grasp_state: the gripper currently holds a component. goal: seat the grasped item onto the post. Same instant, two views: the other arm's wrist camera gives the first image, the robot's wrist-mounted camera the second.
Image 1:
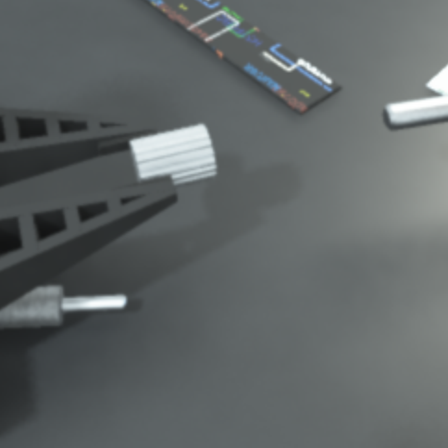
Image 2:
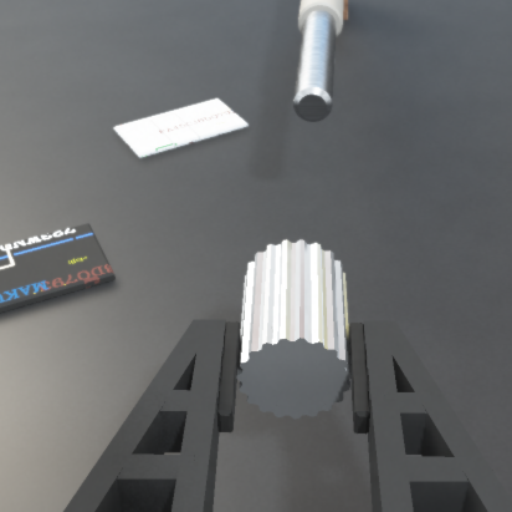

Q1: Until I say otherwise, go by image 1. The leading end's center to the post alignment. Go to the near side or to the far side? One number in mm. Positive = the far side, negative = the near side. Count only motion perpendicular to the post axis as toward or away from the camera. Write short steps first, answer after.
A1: Image 1: leading end at (208, 151), post at (386, 118)
Image 2: leading end at (295, 279), post at (312, 107)
Let g be the gap along the axis, d the offset away from image 1's camera, and s the offset downward in image 1
s ≈ 1.4 mm
In image 1 it looks 51.7 mm out along the axis: 0.93 g + 0.37 d = 51.7
In image 2 it looks -0.1 mm across the axis (right is positive): -0.61 d + 0.79 s = -0.1
Solving: g = 54.8 mm, d = 2.0 mm
So: -2.0
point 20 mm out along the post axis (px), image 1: (324, 128)
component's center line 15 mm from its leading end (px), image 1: (157, 163)
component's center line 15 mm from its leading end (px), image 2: (294, 347)
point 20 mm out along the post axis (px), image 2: (307, 155)
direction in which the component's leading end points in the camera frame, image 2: [0.00, -0.54, 0.84]
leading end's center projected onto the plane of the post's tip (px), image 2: (310, 117)
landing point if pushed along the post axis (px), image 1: (384, 123)
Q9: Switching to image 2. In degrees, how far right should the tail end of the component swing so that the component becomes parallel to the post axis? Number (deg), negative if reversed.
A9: -3
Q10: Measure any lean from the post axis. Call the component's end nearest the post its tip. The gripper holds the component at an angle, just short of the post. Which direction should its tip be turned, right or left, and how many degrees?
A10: Right, 3 degrees
